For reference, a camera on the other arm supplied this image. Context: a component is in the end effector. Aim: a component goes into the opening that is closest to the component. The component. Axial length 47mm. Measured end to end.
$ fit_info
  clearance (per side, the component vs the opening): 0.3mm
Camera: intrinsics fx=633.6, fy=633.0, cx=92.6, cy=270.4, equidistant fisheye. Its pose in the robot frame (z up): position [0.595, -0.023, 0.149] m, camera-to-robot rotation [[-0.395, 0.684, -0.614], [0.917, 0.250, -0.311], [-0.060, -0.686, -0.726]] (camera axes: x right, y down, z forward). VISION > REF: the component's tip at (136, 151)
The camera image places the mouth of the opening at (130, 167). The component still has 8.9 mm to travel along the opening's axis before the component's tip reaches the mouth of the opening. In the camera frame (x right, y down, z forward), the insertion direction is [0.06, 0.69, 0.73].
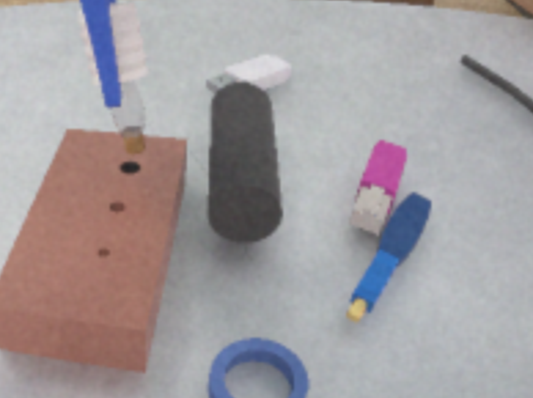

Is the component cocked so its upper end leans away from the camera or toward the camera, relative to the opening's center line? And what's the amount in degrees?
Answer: away, 19°

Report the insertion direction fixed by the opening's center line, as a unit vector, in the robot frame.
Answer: [0.00, 0.00, -1.00]

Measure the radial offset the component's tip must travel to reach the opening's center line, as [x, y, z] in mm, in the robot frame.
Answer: [-2.4, -3.2, 0.0]

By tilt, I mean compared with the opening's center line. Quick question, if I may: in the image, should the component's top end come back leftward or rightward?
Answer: It should come back 10° rightward.

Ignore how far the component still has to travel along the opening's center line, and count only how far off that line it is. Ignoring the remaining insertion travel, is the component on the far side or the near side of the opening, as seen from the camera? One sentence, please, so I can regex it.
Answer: It is on the near side.

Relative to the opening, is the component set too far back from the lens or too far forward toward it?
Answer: Too far forward toward the lens, 3.4 mm.

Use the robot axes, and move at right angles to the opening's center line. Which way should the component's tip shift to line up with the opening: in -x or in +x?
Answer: -x

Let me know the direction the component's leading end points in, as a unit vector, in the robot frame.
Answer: [0.24, 0.27, -0.93]

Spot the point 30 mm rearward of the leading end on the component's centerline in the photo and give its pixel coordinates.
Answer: (117, 61)

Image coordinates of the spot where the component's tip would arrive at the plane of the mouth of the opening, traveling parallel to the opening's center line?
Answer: (136, 173)
